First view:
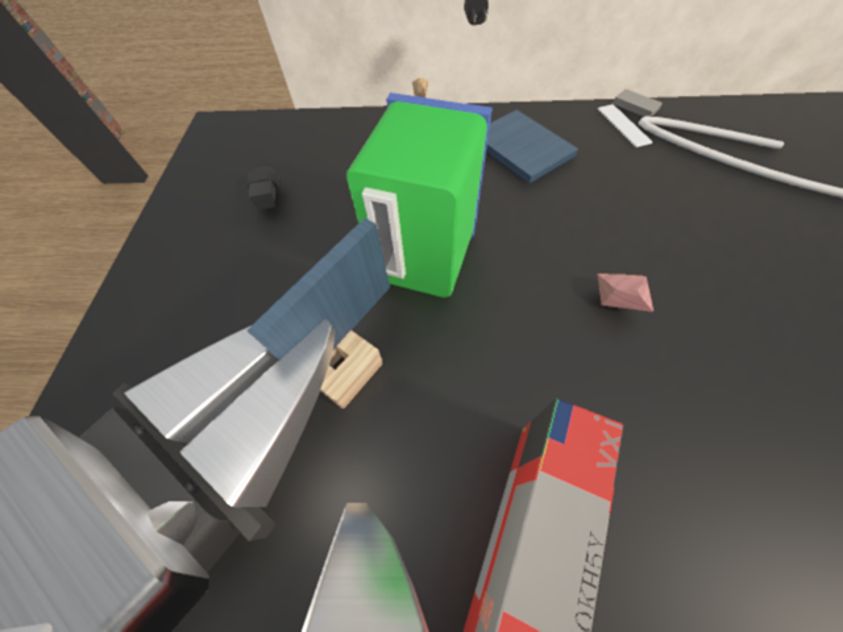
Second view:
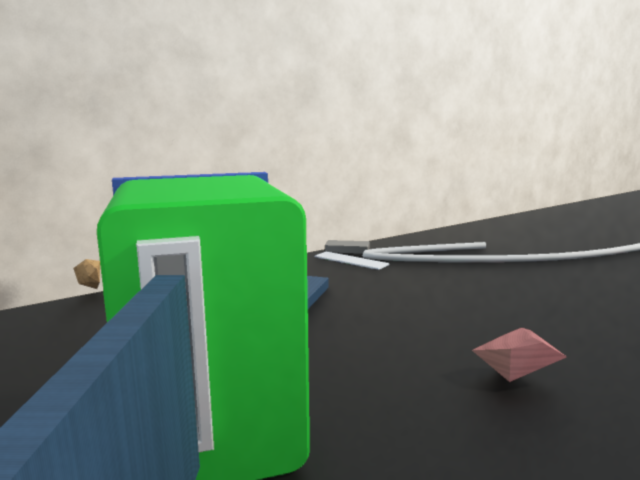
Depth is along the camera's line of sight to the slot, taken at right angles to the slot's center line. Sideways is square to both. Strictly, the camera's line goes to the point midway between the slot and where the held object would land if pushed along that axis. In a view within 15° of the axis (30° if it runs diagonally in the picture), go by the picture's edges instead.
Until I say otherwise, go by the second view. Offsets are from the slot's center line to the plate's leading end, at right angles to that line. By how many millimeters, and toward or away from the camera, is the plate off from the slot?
1.3 mm away from the camera.
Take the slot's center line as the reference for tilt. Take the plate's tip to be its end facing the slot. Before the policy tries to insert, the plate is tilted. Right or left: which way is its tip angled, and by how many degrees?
Right, 18 degrees
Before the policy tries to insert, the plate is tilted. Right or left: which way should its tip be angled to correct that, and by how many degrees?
Left, 18 degrees
